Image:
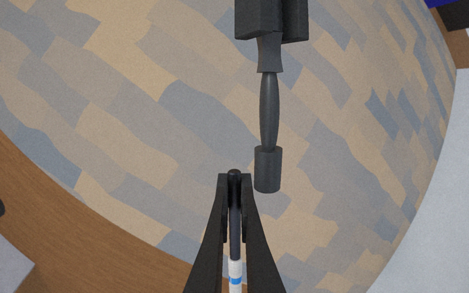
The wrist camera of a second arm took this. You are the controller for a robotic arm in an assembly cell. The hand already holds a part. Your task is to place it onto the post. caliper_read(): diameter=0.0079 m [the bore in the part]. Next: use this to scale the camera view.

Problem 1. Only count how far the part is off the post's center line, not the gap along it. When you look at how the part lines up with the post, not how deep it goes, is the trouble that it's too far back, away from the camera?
No
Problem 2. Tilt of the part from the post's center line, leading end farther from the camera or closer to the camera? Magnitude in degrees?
closer, 1 deg
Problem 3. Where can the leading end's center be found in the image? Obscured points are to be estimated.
[267, 187]
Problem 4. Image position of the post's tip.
[234, 170]
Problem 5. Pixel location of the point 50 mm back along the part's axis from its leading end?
[269, 72]
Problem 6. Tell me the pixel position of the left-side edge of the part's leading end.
[253, 187]
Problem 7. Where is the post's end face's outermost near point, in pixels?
[233, 173]
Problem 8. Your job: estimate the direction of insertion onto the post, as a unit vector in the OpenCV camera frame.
[0.01, 0.95, 0.30]
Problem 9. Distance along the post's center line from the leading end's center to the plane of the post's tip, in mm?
0.3 mm
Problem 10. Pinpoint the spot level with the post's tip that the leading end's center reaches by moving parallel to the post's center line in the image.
[267, 188]
